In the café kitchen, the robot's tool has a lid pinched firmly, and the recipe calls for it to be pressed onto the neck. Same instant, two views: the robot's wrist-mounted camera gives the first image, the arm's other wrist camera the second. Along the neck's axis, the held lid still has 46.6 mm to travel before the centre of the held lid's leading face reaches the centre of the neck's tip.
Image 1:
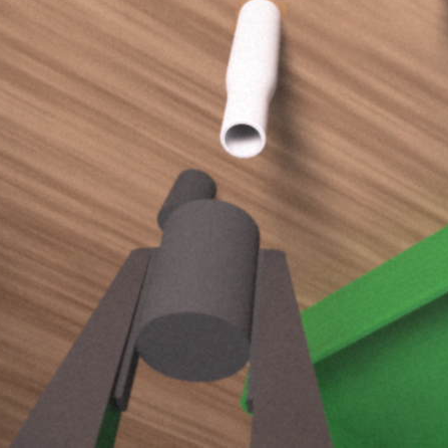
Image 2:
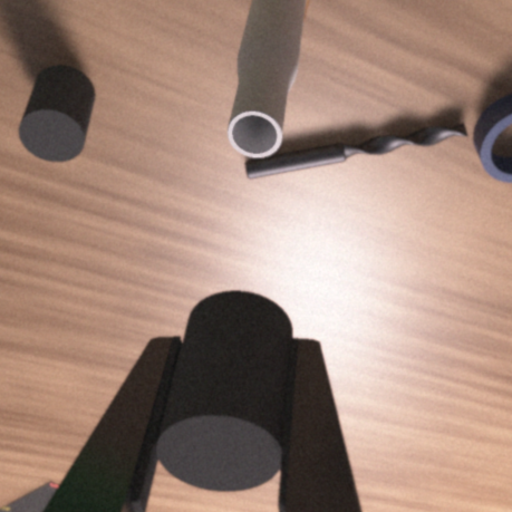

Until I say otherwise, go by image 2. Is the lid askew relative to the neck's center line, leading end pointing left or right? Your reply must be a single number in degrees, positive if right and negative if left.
0
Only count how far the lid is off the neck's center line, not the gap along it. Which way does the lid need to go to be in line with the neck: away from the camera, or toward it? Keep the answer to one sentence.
It needs to go toward the camera.
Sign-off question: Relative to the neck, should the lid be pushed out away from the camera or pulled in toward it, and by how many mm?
In toward the camera, 8.4 mm
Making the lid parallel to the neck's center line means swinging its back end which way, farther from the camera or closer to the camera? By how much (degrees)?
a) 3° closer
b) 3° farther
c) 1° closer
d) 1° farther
b
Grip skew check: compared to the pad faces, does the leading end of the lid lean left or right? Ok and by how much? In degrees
0°
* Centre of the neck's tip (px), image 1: (243, 139)
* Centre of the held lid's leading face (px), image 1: (212, 234)
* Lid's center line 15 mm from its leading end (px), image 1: (202, 296)
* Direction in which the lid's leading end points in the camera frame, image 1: [0.00, -0.63, 0.78]
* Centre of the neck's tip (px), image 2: (254, 134)
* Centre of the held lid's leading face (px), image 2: (240, 328)
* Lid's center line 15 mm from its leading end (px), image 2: (229, 397)
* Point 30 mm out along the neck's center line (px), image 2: (237, 225)
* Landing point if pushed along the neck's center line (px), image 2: (265, 170)
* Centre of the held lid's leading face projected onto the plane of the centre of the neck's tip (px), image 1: (234, 108)
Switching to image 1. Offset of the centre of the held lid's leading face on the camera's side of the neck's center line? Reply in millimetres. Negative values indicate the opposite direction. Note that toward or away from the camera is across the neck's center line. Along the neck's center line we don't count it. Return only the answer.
8.4
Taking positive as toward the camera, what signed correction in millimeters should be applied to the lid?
-8.4 mm
